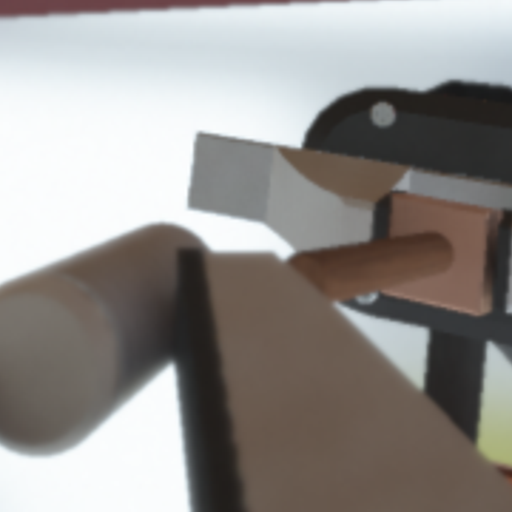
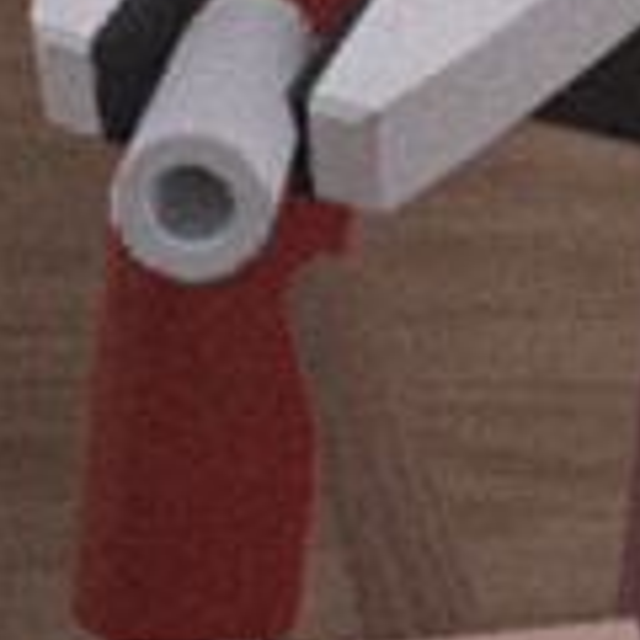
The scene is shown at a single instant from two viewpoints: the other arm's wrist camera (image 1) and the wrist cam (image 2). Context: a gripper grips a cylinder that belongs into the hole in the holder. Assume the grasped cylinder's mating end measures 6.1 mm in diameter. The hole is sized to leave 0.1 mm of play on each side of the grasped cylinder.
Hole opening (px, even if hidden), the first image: (165, 284)
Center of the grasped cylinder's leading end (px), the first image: (302, 280)
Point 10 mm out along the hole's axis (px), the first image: (189, 269)
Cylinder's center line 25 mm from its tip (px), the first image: (369, 266)
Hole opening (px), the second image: (191, 206)
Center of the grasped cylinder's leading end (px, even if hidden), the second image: (327, 293)
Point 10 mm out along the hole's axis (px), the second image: (171, 260)
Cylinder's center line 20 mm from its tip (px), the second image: (363, 417)
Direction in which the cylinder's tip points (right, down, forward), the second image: [-0.20, -0.18, 0.96]
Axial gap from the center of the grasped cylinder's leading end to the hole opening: 15 mm
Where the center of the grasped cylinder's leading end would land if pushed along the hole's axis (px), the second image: (344, 210)
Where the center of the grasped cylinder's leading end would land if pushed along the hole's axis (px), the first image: (279, 304)

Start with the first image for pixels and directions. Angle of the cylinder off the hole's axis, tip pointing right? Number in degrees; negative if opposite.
-11

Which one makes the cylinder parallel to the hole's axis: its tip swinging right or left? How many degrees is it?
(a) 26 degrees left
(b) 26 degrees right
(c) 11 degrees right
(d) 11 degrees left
c

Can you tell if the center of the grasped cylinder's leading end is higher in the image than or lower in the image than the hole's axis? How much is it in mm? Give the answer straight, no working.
1 mm lower

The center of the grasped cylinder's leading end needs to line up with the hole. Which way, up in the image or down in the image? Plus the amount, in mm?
1 mm up

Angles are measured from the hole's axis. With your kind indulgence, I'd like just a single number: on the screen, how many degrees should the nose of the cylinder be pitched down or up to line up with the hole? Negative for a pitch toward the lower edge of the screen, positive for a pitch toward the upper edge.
-4°

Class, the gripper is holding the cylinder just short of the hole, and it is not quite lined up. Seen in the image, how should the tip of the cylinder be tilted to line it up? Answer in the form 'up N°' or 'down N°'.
down 4°

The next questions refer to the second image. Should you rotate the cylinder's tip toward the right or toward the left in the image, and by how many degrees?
Toward the right, 10°
